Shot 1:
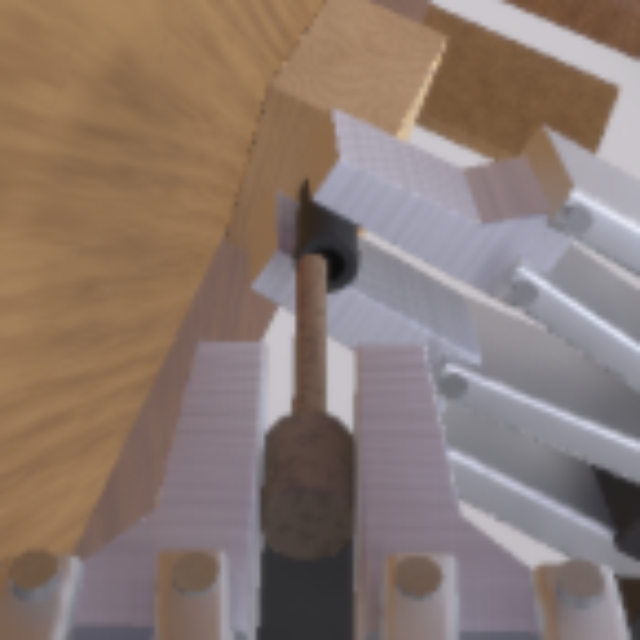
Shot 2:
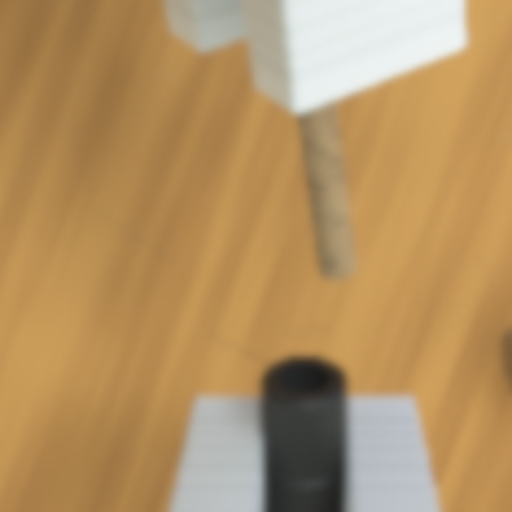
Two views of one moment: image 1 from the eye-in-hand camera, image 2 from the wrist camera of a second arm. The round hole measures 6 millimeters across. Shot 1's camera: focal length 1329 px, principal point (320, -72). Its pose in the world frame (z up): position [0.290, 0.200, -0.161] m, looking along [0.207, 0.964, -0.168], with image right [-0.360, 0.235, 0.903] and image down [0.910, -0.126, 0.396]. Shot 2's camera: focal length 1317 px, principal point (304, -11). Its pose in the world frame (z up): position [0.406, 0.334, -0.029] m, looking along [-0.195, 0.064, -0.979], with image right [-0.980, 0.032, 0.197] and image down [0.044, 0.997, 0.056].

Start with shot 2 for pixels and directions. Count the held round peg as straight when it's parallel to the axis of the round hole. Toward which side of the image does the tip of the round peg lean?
Right
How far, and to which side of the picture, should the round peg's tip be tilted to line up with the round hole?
6.8° to the left
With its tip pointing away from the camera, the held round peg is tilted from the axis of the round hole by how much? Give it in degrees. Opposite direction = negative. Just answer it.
4.7
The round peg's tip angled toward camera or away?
away
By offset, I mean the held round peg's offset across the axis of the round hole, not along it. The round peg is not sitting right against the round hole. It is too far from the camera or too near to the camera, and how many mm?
Too far from the camera, by 4.9 mm.
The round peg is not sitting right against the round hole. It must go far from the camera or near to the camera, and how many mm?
Near to the camera, by 4.9 mm.
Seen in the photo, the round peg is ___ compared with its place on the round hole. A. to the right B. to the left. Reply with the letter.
A
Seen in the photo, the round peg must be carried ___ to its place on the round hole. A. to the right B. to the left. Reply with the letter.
B
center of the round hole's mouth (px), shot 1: (326, 264)
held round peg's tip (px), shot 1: (312, 266)
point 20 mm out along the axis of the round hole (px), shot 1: (326, 335)
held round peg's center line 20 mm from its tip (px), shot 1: (310, 361)
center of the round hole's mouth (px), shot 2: (304, 377)
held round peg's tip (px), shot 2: (337, 268)
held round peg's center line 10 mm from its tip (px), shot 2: (328, 194)
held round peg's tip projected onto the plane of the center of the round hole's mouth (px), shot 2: (337, 353)
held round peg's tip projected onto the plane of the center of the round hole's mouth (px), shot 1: (313, 229)
